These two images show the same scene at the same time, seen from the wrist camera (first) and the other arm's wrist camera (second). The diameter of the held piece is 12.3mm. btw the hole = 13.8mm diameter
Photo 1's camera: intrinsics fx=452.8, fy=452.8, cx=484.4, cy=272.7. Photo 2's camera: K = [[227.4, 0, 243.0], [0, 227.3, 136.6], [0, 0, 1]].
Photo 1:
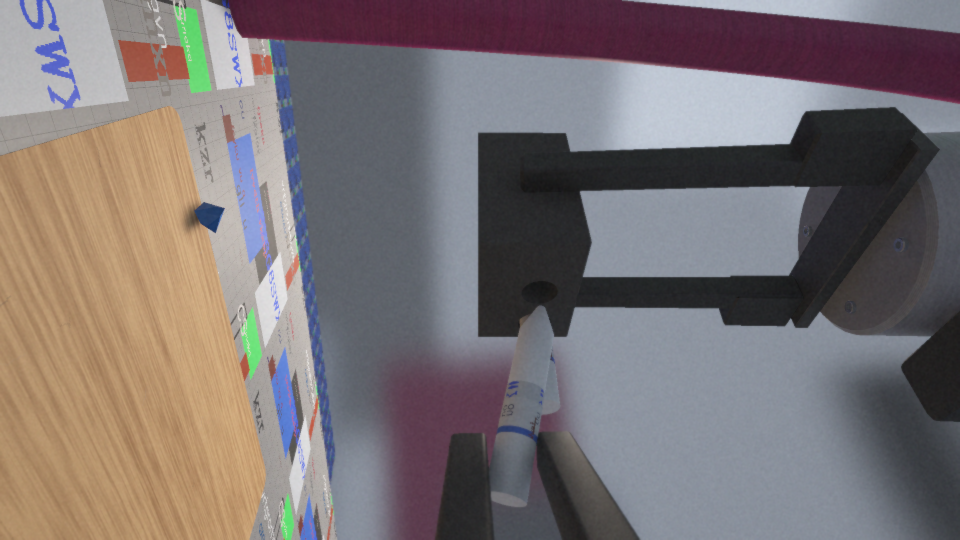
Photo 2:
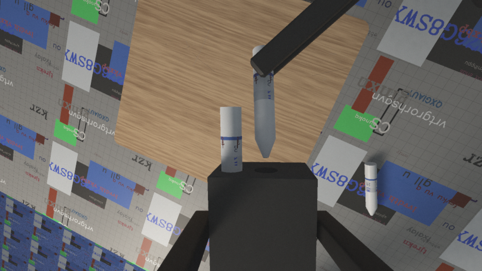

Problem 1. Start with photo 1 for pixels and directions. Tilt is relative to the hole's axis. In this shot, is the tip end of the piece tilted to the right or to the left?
It's tilted to the right.

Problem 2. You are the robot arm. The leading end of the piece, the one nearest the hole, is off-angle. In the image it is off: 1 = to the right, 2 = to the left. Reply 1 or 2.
1
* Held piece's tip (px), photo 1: x=541, y=308
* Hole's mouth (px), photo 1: x=539, y=292
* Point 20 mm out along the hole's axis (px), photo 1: x=544, y=337
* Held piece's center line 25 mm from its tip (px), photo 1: x=529, y=367
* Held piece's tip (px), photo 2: x=265, y=157
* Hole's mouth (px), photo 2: x=266, y=170
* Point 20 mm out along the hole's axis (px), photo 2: x=265, y=135
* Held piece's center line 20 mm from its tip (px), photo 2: x=264, y=124
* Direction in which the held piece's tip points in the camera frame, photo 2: [0.02, 0.99, -0.14]
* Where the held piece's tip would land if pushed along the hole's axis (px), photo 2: x=265, y=170
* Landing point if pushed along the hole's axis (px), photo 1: x=539, y=292

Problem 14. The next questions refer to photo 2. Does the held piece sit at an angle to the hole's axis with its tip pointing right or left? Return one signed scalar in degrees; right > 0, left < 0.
2

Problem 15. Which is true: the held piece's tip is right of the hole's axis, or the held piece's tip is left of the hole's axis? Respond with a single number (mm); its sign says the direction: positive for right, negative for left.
-0.1
